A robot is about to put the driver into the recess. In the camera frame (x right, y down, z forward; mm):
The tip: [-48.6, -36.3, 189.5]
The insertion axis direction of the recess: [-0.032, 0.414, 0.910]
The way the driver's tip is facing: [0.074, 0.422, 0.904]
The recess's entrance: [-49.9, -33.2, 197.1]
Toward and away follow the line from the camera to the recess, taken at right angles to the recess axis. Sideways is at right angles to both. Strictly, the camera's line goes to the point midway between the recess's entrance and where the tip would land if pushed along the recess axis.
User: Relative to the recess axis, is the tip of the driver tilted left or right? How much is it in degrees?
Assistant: Right, 5°
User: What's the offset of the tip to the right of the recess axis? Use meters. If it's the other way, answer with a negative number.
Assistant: 0.001
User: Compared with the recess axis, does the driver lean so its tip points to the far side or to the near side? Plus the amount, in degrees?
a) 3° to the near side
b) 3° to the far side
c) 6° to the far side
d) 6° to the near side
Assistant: a
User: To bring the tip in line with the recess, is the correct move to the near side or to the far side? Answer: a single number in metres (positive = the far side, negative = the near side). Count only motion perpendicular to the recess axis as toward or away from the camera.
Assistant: 0.001
